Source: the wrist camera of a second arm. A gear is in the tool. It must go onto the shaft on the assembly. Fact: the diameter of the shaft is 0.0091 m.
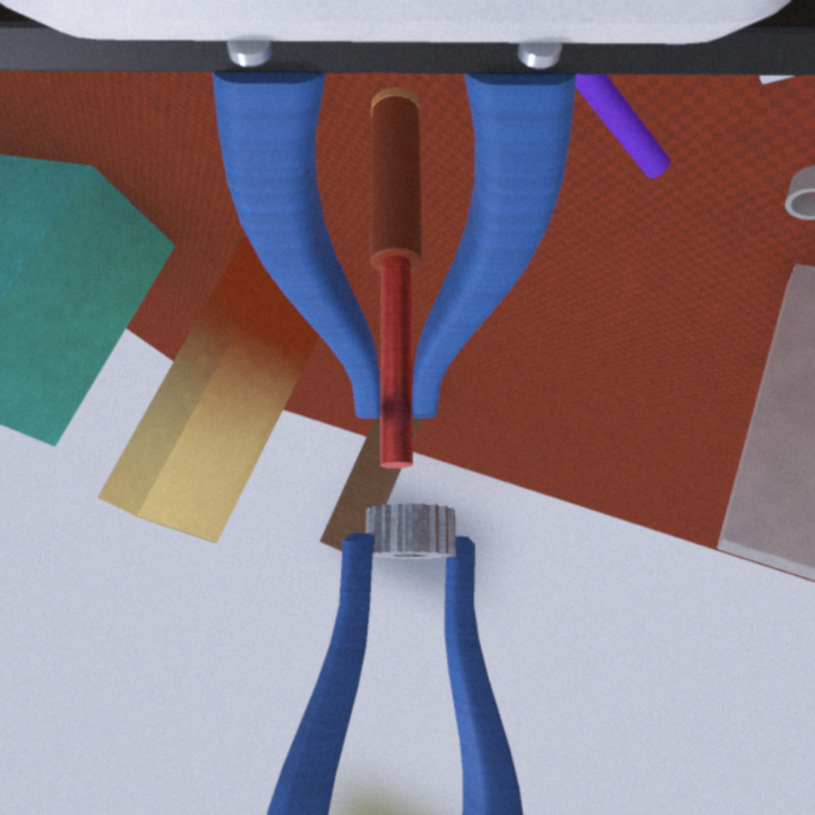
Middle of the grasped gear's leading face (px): (410, 510)
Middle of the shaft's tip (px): (396, 465)
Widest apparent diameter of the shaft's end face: 33 px
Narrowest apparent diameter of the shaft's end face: 6 px
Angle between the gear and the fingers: 8.1°
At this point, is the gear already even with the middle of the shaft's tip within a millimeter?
No
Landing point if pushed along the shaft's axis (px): (410, 466)
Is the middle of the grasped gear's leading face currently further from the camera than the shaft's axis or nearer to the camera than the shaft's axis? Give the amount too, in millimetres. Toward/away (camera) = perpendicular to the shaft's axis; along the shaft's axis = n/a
1 mm further
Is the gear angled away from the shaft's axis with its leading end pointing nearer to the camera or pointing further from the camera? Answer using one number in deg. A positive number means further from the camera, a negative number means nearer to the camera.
2.1
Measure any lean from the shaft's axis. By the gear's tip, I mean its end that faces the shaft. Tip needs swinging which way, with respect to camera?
Toward the camera.
